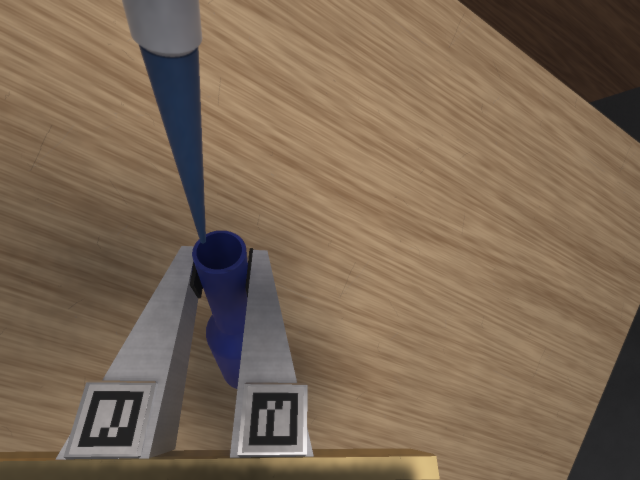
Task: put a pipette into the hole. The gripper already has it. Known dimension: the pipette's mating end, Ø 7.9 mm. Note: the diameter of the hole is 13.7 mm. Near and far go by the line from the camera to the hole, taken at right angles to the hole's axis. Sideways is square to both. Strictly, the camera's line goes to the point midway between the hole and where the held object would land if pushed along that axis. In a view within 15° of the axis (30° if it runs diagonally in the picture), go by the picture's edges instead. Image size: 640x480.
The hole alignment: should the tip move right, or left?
Right
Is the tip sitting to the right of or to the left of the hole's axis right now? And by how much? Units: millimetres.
Left, 3.8 mm
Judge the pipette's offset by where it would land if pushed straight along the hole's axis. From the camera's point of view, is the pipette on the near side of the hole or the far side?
The near side.
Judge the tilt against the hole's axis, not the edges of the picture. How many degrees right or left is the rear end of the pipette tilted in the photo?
3° right.
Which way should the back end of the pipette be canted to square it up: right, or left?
It should be canted left.
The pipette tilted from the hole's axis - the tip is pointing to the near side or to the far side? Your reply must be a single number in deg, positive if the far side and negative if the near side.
5
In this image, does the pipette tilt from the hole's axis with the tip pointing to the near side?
No
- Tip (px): [203, 240]
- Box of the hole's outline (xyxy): [196, 232, 241, 269]
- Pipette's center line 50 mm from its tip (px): [172, 61]
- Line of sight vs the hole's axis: 35 degrees
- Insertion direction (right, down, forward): [-0.12, 0.57, 0.82]
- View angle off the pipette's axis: 32 degrees
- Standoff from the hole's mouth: 10.7 mm
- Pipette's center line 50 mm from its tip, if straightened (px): [148, 47]
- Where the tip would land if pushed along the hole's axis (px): [208, 261]
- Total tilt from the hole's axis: 6 degrees
